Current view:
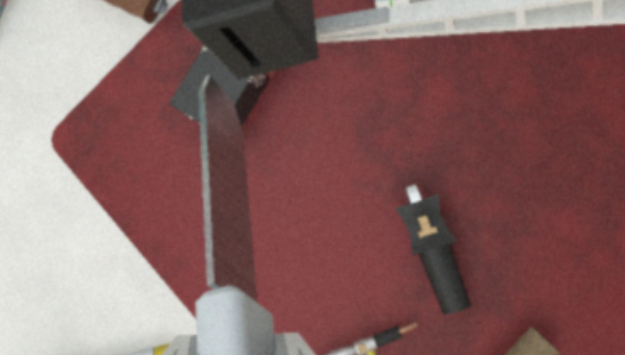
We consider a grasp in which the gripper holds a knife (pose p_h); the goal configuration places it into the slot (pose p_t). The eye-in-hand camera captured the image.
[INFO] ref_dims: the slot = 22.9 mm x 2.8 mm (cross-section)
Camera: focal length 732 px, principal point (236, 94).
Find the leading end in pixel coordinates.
(220, 88)

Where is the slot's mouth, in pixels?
(241, 48)

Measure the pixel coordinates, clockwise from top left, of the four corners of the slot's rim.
(218, 29), (228, 26), (262, 65), (253, 67)

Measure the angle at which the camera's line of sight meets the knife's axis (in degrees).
52

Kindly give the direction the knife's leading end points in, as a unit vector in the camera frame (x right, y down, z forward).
[-0.07, -0.79, 0.61]

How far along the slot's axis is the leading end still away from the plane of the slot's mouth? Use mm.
10.5 mm

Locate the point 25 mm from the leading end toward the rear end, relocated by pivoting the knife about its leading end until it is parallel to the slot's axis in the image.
(224, 178)

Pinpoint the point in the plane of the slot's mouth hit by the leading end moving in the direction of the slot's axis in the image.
(218, 54)

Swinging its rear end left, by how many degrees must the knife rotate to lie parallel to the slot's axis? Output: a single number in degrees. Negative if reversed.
+1

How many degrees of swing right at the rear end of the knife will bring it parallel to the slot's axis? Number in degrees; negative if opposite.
-1

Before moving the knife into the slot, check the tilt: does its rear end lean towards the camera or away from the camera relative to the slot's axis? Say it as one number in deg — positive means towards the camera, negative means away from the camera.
+11

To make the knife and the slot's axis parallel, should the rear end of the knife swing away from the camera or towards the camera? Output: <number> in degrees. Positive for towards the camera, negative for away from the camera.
-11

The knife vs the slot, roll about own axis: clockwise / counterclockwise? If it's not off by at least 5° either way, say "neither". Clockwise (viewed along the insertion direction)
neither

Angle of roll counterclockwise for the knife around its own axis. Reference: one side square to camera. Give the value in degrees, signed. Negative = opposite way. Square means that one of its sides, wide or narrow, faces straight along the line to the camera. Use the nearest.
+25
